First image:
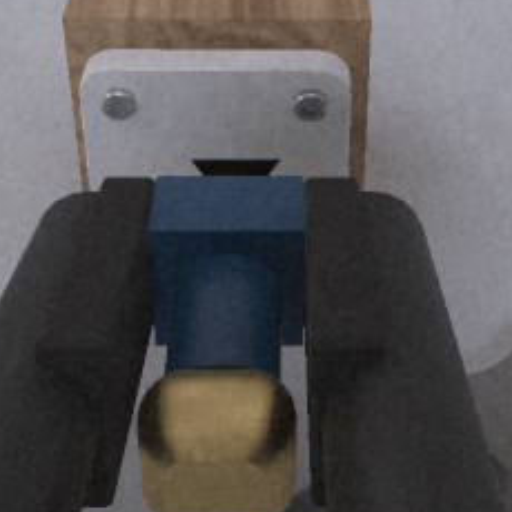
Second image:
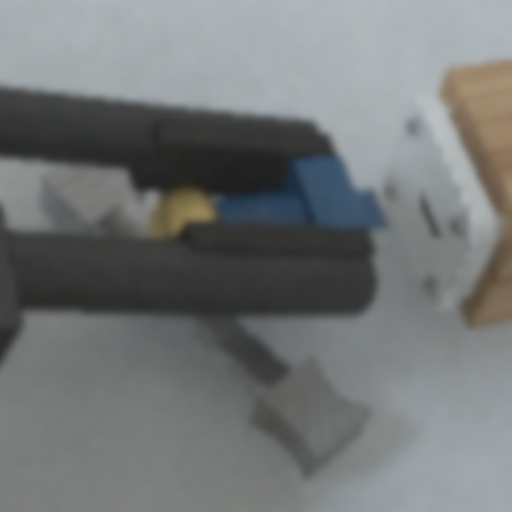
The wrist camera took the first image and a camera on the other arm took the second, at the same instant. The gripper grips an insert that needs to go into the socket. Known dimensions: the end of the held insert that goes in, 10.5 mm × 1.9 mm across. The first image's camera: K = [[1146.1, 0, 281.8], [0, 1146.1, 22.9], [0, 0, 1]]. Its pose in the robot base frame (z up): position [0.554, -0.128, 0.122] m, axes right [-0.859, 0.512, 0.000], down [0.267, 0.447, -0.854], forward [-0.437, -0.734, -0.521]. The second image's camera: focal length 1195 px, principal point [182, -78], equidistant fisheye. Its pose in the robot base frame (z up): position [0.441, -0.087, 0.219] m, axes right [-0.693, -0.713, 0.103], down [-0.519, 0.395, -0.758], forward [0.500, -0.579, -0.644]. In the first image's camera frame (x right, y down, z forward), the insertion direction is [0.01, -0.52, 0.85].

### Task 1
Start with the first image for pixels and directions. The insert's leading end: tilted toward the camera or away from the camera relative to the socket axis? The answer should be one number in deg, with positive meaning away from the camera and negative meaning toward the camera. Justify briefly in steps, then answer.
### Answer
If it were straight, the insert would be seen about 40° from end-on
It's seen about 36° from end-on
Its back end leans 40 - 36 = 4° toward the camera, so its leading end points away from the camera
=> 4
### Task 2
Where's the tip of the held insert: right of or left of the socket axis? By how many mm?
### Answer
right, 0.1 mm
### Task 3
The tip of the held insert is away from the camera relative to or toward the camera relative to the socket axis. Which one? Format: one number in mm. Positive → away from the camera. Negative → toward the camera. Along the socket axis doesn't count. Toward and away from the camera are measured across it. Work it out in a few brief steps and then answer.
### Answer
The first image: leading end at [234, 194], socket at [235, 168]
The second image: leading end at [380, 210], socket at [428, 216]
Let g be the gap along the axis, d the offset away from the first image's camera, and s the offset to the right in the first image
s ≈ 0.1 mm
In the first image it looks 3.3 mm out along the axis: 0.63 g + 0.78 d = 3.3
In the second image it looks 9.7 mm out along the axis: 0.92 g + 0.36 d - 0.19 s = 9.7
Solving: g = 13.0 mm, d = -6.3 mm
=> -6.3
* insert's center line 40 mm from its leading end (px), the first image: [218, 434]
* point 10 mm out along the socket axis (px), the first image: [232, 215]
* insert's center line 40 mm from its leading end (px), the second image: [193, 231]
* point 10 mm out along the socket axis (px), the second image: [385, 223]
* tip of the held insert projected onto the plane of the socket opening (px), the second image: [437, 201]
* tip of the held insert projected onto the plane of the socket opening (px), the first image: [238, 134]
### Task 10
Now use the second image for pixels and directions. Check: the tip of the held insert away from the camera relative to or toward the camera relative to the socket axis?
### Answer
toward
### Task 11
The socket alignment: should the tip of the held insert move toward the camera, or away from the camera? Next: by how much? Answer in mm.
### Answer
away, 5.4 mm
